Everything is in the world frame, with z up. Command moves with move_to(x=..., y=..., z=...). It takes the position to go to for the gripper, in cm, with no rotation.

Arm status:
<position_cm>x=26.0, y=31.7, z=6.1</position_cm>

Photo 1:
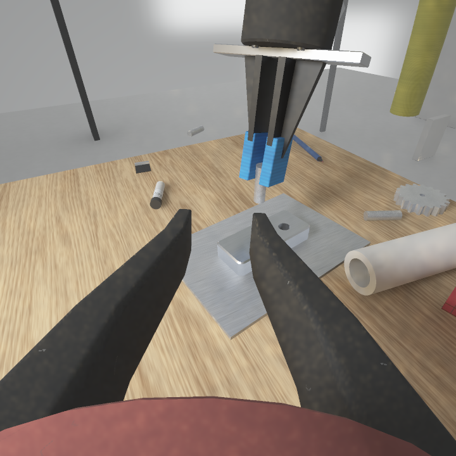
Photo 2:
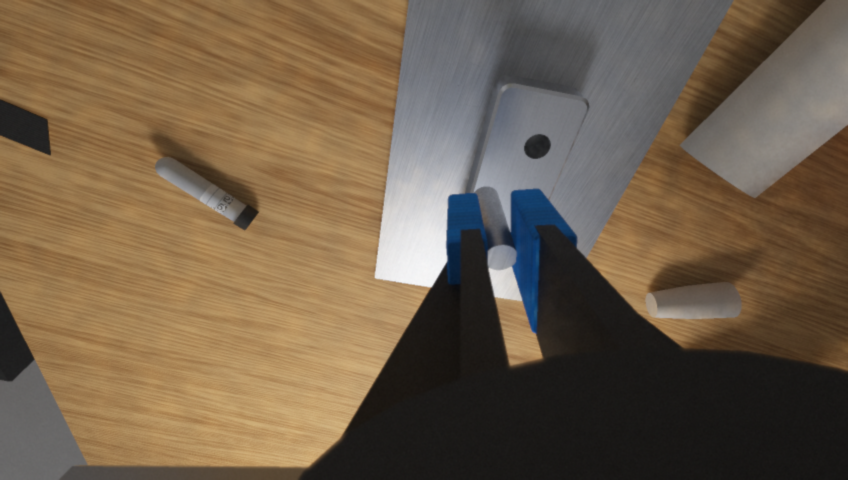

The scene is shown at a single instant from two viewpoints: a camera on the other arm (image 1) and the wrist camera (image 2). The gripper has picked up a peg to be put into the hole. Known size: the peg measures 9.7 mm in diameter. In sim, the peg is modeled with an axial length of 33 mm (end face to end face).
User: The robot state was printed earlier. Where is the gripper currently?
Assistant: x=26.0, y=31.7, z=6.1
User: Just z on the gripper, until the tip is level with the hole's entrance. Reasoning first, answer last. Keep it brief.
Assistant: Now at x=26.0, y=31.7, z=6.1
Move by x=0.0, y=0.0, z=-2.3
x: 26.0 + 0.0 = 26.0
y: 31.7 + 0.0 = 31.7
z: 6.1 - 2.3 = 3.8
Answer: move_to(x=26.0, y=31.7, z=3.8)
